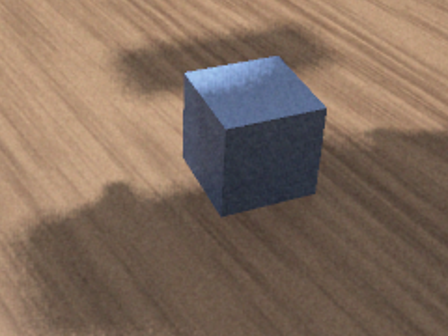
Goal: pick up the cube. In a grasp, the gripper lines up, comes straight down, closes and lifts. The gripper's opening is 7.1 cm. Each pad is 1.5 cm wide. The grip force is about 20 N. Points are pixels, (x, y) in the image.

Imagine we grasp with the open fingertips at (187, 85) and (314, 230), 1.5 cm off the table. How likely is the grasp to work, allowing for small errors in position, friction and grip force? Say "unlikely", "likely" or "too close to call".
likely
